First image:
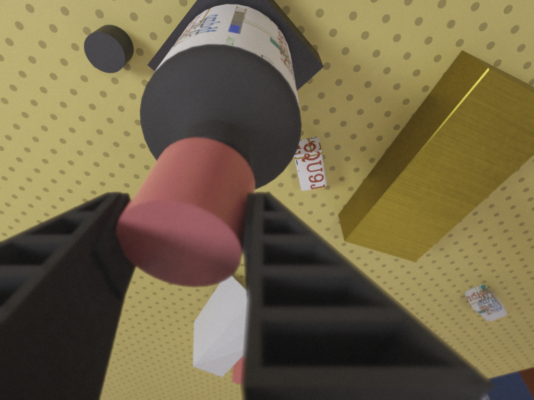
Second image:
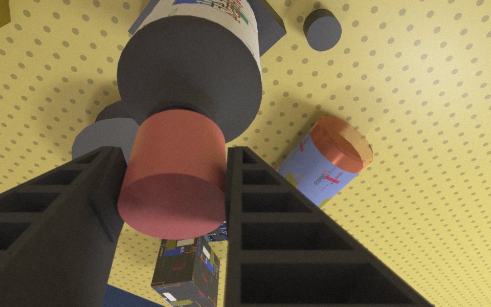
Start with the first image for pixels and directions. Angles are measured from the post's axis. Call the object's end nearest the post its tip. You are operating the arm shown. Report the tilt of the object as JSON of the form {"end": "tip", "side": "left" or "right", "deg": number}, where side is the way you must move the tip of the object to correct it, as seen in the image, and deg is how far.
{"end": "tip", "side": "left", "deg": 5}
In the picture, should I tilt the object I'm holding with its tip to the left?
Yes
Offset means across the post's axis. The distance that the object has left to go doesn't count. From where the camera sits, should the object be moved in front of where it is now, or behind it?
behind
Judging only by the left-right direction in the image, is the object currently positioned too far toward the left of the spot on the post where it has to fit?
Yes
